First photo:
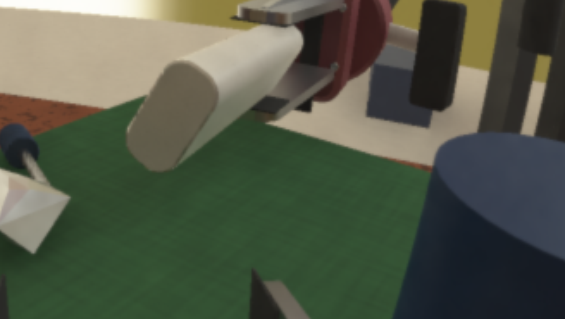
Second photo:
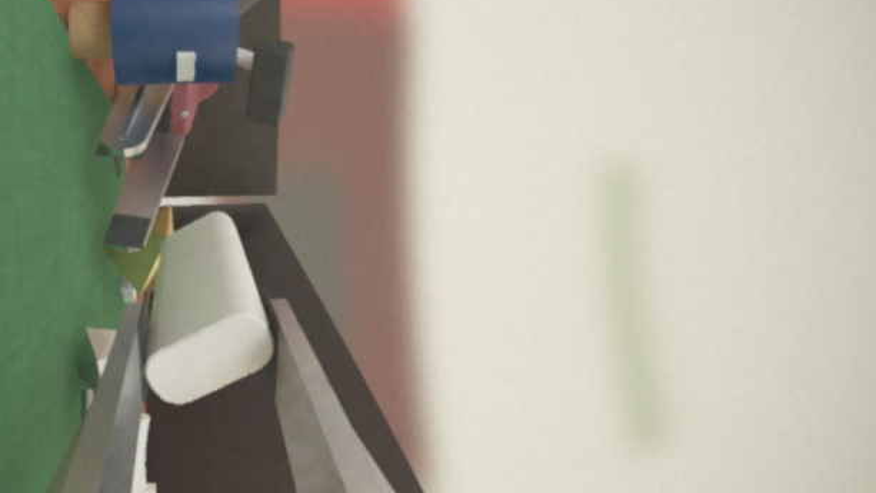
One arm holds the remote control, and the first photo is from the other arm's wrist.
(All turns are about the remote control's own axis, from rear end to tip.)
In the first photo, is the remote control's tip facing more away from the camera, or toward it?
toward

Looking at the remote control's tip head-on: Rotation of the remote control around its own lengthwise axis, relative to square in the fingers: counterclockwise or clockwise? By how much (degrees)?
clockwise, 27°
